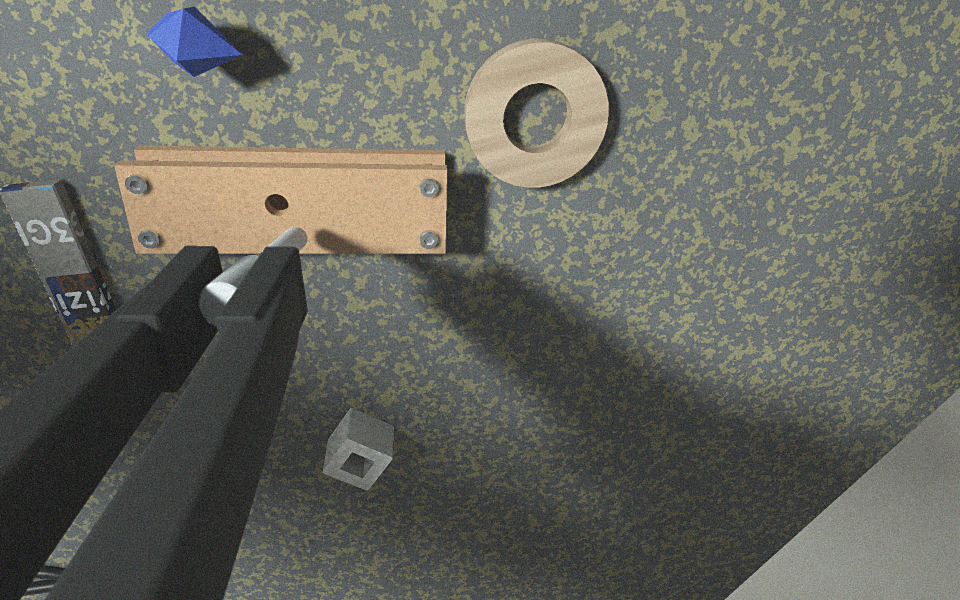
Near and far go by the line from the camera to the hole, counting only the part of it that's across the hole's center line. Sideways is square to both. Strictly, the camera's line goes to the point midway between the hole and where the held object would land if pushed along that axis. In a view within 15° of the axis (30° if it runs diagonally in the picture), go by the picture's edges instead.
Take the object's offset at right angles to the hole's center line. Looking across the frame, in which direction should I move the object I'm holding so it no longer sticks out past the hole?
To the left.
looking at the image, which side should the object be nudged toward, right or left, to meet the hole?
left
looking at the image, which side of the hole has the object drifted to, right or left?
right
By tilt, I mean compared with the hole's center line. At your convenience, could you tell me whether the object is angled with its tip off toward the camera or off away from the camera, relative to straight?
Away
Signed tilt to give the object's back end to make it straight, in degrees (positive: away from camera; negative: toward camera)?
+6°
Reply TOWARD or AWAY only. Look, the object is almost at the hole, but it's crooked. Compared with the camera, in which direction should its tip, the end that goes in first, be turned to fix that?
TOWARD
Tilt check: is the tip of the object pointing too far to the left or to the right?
right
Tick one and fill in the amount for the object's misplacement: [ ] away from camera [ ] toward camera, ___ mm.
Away from camera, 2.9 mm
